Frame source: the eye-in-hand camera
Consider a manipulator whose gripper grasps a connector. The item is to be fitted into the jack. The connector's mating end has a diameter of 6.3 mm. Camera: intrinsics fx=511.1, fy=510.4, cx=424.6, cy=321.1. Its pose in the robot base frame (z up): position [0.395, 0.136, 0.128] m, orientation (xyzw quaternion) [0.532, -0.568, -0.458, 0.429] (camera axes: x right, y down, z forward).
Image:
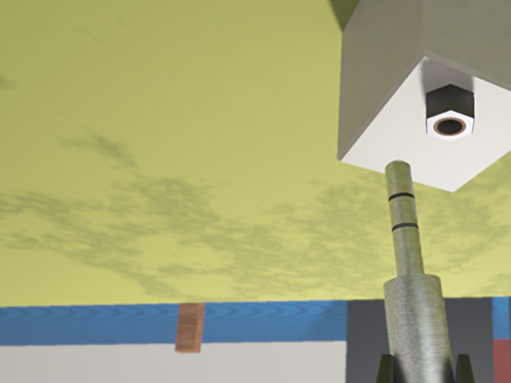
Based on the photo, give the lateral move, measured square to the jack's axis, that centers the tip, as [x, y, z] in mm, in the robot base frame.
[-2.9, -12.7, 0.0]
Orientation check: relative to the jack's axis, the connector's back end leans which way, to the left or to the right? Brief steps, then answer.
Tip at (397,164)
50 mm back along its center line: (422,369)
If it were straight, that would be at (394,371)
The difference has a component of 27.7 px to the right
At about 4.54 px/mm, that's 27.7 / 4.54 = 6.1 mm
Its back end leans asin(6.1 / 50) = 7° that way, so its tip points to the left
Answer: right
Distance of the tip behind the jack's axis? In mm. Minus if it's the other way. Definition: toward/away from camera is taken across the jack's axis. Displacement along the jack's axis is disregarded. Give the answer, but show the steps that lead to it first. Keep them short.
Tip at (397,164), jack at (449,126)
Gap along the axis ≈ 11.4 mm
Pushed straight in, it lands at (397,122)
Its miss has a component of 4.8 px toward the viewer
Scale that way ≈ 2.38 px/mm
Offset = 4.8 / 2.38 = 2.0 mm
Answer: -2.0
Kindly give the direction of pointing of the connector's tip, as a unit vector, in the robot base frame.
[0.01, 0.12, -0.99]
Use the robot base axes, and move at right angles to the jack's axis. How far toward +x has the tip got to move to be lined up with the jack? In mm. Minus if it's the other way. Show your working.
Move to the right ≈ 12.9 mm, along [-0.07, -1.00, 0.00]
Move away from the viewer ≈ 2.0 mm, along [-1.00, 0.07, 0.00]
x: 12.9 × -0.07 + 2.0 × -1.0 = -2.9 mm
Answer: -2.9
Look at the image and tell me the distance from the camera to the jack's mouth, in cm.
13.7 cm
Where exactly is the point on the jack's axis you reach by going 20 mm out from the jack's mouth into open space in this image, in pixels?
(450,201)
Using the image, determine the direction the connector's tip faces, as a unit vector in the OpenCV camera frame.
[-0.12, -0.97, 0.21]
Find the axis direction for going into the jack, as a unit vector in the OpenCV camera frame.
[0.00, -0.98, 0.21]
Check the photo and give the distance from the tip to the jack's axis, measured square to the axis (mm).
13.1
